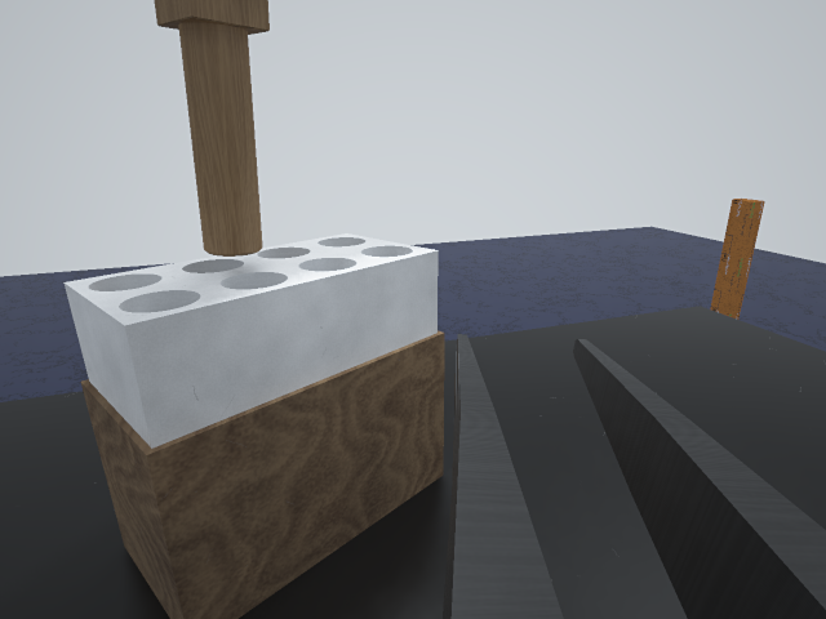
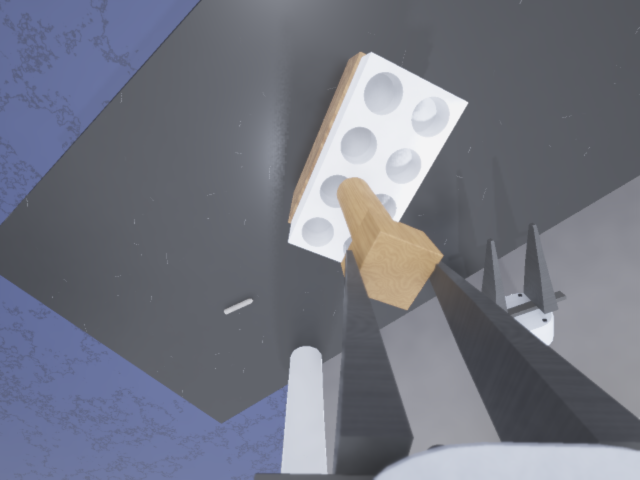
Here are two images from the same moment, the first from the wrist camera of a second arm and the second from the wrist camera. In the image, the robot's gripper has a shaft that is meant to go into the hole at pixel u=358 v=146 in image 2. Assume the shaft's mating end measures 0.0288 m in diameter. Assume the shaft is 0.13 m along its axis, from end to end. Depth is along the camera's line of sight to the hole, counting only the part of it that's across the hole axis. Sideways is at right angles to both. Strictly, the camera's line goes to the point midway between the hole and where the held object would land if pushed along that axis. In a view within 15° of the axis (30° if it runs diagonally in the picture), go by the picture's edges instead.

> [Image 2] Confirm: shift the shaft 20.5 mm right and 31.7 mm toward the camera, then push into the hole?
No. Tilt the shaft's tail end 3 degrees left, pivoting on its leading end. Then make that move, and guide it straight in.
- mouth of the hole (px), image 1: (284, 252)
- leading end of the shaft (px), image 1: (233, 250)
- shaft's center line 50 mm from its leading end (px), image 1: (224, 148)
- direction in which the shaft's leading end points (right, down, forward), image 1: [-0.04, 0.93, 0.35]
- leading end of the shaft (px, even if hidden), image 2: (353, 193)
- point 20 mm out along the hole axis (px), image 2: (361, 150)
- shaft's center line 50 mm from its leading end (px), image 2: (364, 214)
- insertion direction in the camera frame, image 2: [-0.01, -0.44, 0.90]
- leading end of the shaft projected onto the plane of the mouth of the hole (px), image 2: (352, 189)
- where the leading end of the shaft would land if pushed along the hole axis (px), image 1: (236, 266)

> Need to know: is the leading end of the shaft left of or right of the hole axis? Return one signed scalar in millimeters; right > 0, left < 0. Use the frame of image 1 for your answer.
-26.1

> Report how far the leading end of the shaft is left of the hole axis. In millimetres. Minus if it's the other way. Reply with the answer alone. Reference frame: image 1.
26.1

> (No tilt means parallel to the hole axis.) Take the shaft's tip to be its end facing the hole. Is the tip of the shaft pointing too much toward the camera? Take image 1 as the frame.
No

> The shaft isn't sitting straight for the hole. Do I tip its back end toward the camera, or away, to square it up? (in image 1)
Away

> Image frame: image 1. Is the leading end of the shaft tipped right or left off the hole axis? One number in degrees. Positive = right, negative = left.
-2

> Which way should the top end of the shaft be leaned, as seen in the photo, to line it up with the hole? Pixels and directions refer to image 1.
Left
